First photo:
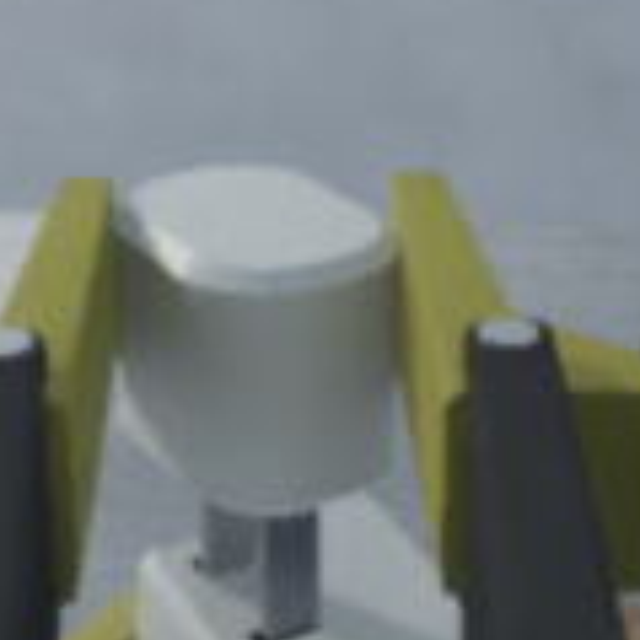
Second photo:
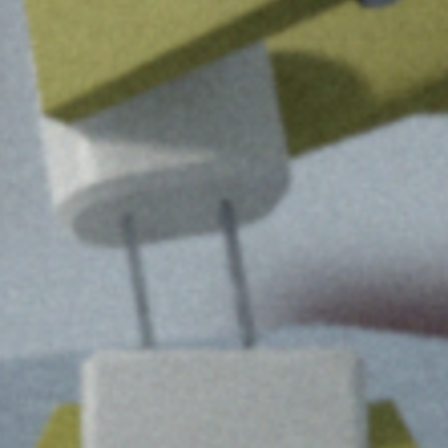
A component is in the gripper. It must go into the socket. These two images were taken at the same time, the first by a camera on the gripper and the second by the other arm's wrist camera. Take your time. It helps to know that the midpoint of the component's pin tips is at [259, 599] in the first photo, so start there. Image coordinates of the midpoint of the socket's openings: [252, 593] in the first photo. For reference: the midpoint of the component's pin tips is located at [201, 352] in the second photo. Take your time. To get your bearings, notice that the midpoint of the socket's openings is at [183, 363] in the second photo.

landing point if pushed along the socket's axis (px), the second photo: [201, 362]
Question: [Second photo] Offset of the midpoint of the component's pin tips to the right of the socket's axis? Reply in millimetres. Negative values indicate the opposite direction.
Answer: 2
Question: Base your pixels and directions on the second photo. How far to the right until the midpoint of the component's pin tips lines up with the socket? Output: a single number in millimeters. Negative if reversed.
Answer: -2
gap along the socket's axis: 1 mm
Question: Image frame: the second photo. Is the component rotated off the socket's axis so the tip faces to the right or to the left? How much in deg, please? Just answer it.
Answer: right, 9 degrees
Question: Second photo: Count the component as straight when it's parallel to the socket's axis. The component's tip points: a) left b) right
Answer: b
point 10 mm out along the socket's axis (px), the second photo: [183, 287]
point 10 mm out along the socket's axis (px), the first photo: [259, 521]
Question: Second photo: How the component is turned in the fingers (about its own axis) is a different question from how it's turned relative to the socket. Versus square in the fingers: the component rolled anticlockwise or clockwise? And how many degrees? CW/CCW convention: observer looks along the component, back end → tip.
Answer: anticlockwise, 30 degrees
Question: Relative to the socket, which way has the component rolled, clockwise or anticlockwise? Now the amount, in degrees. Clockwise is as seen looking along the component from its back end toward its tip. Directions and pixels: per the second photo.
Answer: anticlockwise, 1 degree
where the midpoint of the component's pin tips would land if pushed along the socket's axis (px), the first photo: [258, 608]
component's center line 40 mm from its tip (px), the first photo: [253, 252]
